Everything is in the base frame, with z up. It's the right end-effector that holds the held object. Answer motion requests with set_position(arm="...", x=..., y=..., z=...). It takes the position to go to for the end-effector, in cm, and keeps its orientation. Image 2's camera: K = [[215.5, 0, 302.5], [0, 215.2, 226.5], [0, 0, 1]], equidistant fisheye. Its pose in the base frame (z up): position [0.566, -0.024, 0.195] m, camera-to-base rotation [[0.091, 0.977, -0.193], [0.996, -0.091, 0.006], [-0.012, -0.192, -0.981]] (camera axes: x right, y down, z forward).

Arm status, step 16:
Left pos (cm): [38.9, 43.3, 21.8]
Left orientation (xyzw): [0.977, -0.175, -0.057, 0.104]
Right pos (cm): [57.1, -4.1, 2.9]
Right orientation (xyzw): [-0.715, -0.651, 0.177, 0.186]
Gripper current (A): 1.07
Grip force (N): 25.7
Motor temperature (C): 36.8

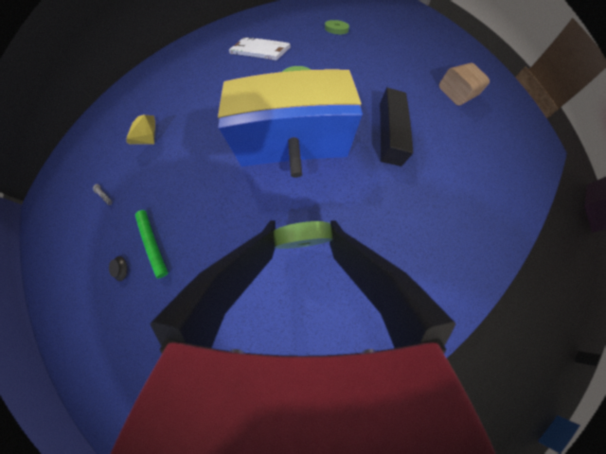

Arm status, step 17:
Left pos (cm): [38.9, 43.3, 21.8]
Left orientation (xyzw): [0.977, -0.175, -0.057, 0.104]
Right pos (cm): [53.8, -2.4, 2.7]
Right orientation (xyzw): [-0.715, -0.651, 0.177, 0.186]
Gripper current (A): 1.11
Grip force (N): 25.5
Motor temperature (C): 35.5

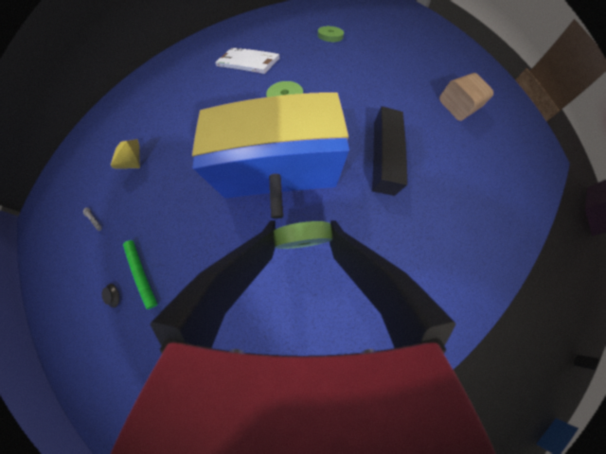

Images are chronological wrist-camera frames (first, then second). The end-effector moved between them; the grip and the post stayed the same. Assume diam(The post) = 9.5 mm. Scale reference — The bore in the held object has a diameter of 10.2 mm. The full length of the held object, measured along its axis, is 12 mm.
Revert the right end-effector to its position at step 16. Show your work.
Now at [53.8, -2.4, 2.7]
Move by [3.3, -1.7, 0.2]
x: 53.8 + 3.3 = 57.1
y: -2.4 - 1.7 = -4.1
z: 2.7 + 0.2 = 2.9
Answer: set_position(arm="right", x=57.1, y=-4.1, z=2.9)
